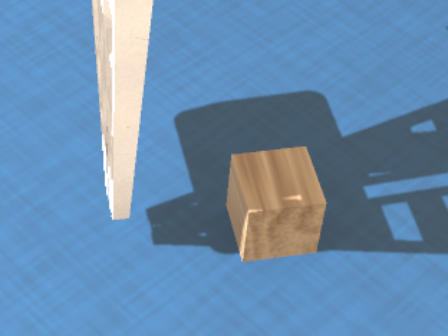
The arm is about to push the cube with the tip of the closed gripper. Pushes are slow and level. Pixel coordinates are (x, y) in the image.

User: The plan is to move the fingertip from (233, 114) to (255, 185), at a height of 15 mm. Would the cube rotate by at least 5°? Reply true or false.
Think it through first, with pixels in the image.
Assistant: In the image, it goes mostly down.
The center of mass is at (274, 204). Projected to the push's height, it's at (275, 194).
The push's line passes left of the center of mass.
Pushing down, left of the center of mass, turns it counterclockwise.
Answer: true
